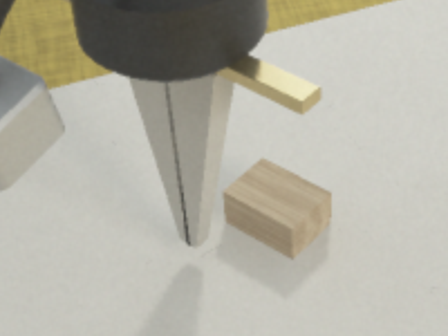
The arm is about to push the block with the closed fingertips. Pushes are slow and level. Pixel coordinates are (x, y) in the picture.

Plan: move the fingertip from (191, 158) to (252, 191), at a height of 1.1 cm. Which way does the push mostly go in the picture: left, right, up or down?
right

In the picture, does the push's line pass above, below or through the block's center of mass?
Through it

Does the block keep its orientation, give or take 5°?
Yes.
